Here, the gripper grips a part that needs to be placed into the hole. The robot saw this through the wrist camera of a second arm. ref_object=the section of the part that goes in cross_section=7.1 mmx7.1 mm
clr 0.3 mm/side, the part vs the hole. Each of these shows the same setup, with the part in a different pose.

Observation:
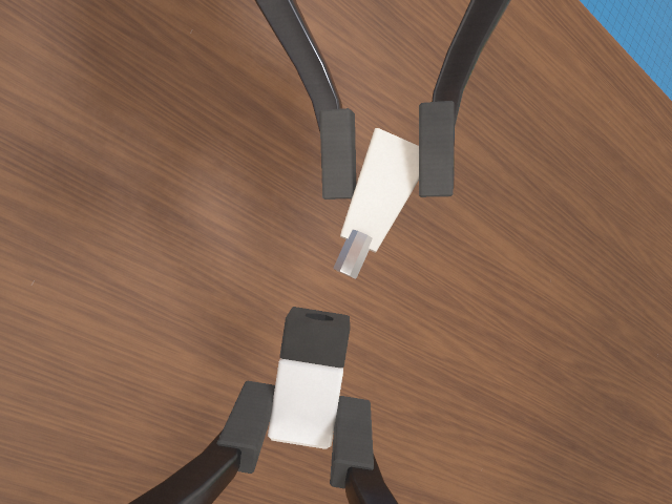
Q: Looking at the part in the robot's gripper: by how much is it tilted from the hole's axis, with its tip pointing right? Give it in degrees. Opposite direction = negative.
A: -15
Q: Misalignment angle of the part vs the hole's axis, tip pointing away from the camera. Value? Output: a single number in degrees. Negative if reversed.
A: -8

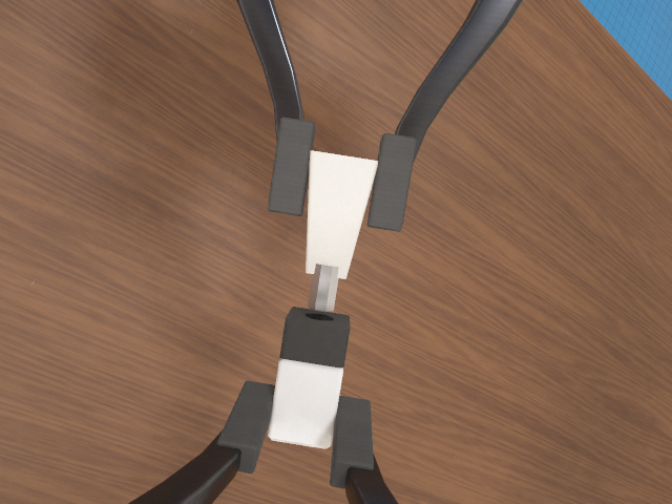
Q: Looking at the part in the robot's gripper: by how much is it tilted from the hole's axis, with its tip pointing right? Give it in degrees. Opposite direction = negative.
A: 0
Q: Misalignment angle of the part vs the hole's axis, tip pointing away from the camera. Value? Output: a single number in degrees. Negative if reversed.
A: 0

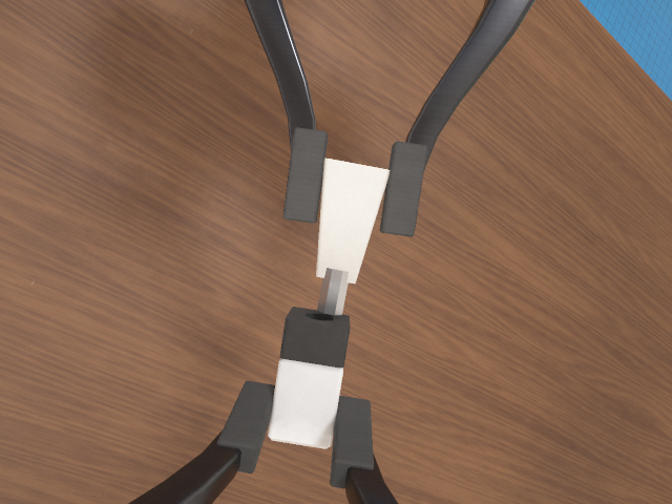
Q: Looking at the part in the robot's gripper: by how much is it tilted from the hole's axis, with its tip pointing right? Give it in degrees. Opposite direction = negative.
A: -2
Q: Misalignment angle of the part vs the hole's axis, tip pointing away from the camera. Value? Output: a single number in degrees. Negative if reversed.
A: -1
